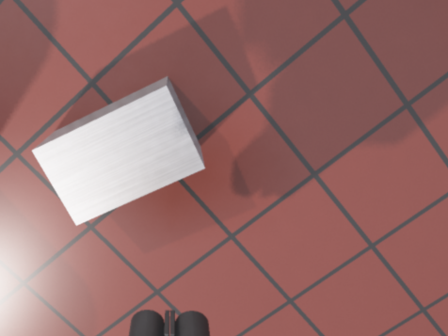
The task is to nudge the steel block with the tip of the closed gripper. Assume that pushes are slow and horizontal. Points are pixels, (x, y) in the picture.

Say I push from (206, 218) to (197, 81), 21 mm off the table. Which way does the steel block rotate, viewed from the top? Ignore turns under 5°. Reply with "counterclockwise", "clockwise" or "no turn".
counterclockwise
